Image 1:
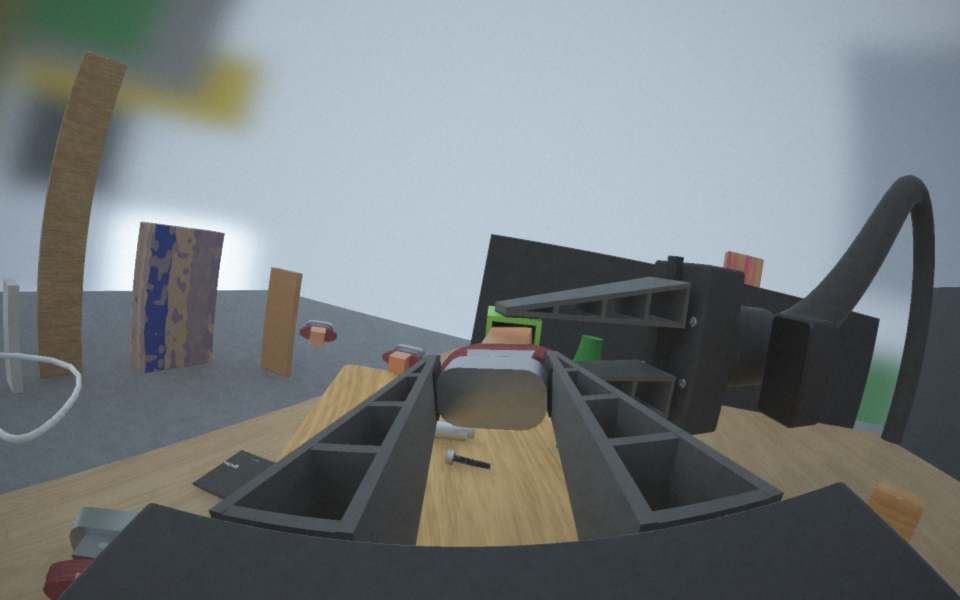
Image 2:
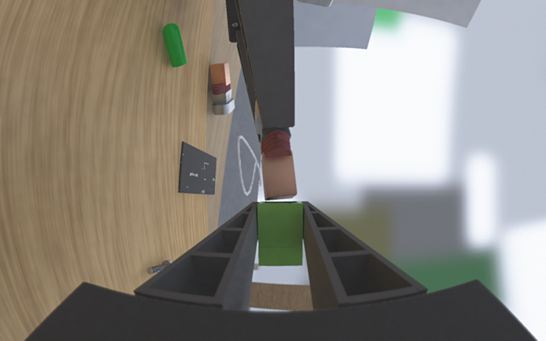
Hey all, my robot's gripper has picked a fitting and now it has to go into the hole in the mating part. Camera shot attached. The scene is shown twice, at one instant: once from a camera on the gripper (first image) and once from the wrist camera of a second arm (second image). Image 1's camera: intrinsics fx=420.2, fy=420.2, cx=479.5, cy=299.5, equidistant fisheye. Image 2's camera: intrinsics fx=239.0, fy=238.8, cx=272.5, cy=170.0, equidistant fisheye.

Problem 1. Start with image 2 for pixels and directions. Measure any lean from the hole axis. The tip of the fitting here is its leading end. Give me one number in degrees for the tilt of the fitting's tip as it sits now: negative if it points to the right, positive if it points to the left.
-5°
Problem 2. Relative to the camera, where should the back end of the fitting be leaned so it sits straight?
Toward the camera
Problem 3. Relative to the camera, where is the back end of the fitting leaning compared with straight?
Away from the camera
